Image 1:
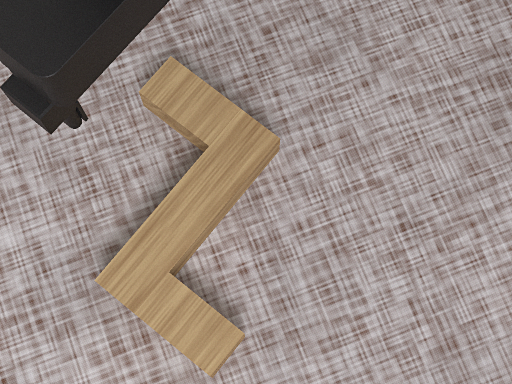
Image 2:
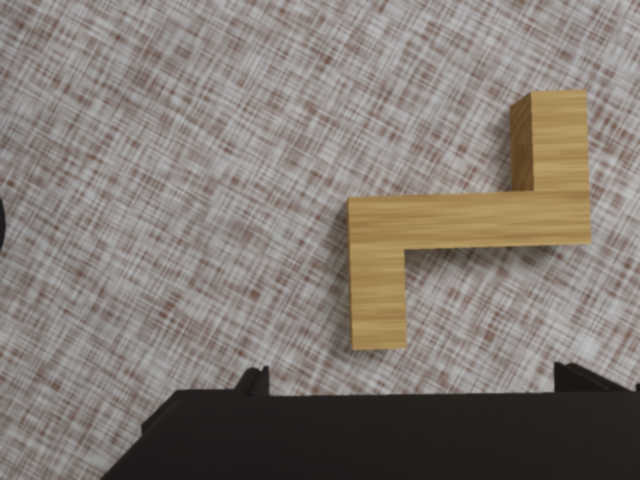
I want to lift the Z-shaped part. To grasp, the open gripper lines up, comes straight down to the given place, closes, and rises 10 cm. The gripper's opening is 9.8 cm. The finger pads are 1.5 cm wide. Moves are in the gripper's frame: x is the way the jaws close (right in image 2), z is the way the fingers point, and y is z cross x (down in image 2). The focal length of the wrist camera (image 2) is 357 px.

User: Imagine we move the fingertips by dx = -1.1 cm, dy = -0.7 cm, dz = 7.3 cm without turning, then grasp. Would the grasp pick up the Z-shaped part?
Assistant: Yes.

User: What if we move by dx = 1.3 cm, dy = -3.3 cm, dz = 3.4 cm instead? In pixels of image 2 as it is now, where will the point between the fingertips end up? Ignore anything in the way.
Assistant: (419, 278)

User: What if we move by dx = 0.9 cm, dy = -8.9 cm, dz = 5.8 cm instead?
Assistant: (398, 163)

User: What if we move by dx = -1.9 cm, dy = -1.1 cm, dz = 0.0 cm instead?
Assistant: (355, 352)
